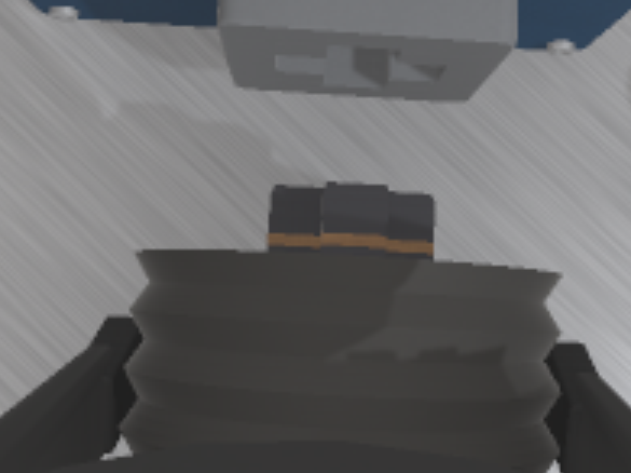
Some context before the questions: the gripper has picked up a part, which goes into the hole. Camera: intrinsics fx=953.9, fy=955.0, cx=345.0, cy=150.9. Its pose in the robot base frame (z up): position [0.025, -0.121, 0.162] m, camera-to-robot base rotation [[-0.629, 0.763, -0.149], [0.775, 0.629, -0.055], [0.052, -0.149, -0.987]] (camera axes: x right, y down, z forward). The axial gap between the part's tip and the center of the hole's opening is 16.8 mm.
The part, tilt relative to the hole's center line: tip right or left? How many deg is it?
0°
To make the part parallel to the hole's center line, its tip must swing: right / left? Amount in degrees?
0°
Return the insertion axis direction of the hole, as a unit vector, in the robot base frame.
[-0.81, -0.59, 0.00]
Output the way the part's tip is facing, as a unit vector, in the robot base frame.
[-0.81, -0.59, -0.01]
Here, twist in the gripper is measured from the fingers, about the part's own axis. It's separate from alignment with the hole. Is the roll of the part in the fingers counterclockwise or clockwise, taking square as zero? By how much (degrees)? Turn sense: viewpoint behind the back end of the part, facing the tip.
Clockwise, 3°
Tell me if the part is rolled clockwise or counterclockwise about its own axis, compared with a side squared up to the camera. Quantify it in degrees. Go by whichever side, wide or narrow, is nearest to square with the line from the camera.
Clockwise, 3°
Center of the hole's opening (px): (358, 69)
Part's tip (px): (351, 192)
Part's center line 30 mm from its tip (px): (339, 424)
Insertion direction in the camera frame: [0.06, -0.99, 0.15]
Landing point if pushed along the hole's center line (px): (358, 69)
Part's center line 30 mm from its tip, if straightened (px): (339, 424)
